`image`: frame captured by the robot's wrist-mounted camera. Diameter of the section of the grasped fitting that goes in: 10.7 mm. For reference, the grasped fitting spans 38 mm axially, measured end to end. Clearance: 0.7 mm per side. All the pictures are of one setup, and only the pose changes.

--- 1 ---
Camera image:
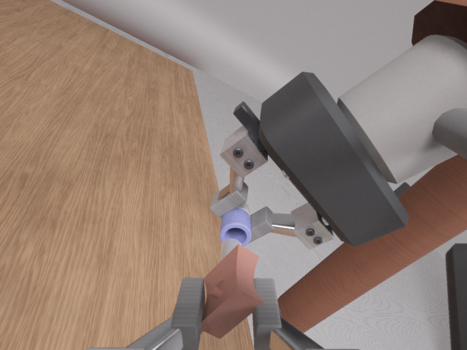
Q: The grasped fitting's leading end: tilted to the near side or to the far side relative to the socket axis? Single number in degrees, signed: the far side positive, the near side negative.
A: 0.0
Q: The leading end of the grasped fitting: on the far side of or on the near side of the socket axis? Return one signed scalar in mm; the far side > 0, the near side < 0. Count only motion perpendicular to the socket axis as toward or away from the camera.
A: 0.2

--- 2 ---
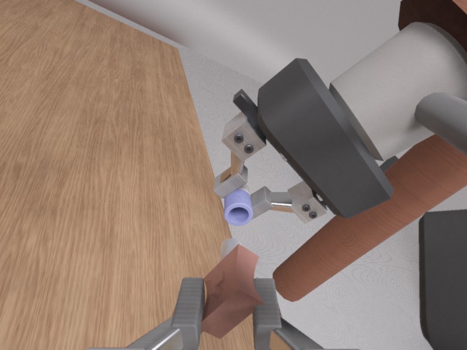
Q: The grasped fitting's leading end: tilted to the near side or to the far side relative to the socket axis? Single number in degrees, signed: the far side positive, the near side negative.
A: 4.8
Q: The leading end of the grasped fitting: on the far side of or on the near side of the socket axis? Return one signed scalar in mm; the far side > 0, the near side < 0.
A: 1.5

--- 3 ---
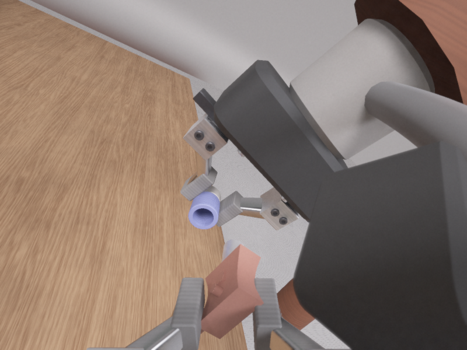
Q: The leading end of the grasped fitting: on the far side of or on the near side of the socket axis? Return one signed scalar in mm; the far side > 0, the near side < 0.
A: 3.9

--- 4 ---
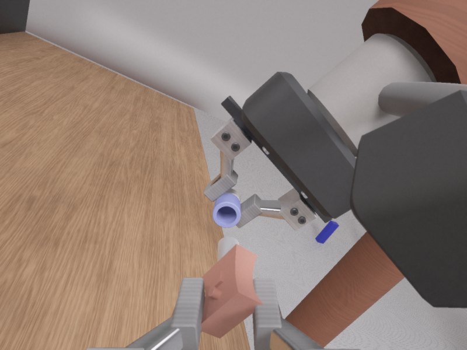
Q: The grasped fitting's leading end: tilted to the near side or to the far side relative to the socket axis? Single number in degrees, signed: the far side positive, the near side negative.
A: -11.6
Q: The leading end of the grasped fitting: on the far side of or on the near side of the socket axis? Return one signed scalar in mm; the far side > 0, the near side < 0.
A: 3.7

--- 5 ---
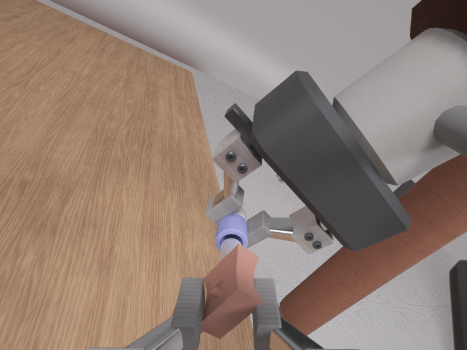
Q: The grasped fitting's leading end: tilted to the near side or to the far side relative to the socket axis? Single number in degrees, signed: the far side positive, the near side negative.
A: 0.0
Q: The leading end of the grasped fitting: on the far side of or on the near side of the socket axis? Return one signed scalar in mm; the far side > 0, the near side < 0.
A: 0.0

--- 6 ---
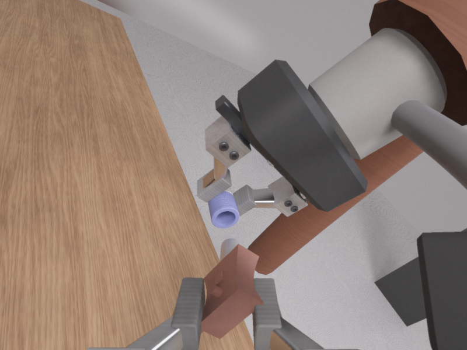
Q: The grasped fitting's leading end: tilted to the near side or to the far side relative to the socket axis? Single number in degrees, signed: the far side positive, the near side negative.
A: 12.4
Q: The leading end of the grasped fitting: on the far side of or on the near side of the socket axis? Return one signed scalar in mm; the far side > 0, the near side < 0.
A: -3.3

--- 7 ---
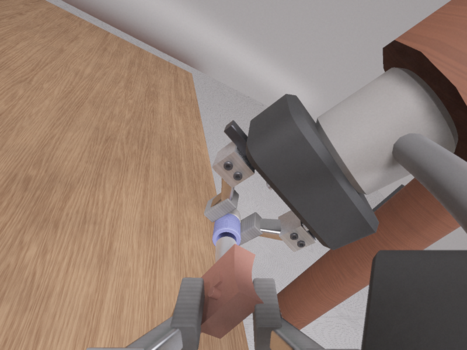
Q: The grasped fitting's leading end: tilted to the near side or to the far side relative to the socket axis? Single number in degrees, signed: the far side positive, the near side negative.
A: -3.0
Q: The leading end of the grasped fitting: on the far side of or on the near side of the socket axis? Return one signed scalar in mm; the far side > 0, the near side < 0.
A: -12.9

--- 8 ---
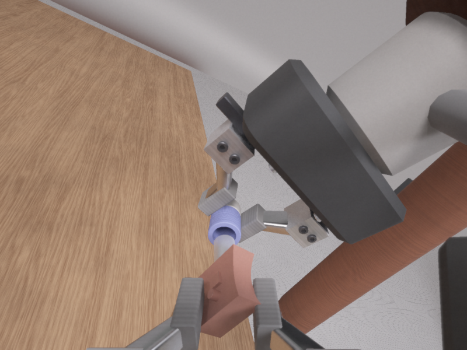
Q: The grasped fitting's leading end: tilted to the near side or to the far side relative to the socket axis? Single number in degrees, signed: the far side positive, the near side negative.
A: -6.5
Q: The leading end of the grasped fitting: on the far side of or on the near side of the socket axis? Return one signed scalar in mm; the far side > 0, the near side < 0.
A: 1.7
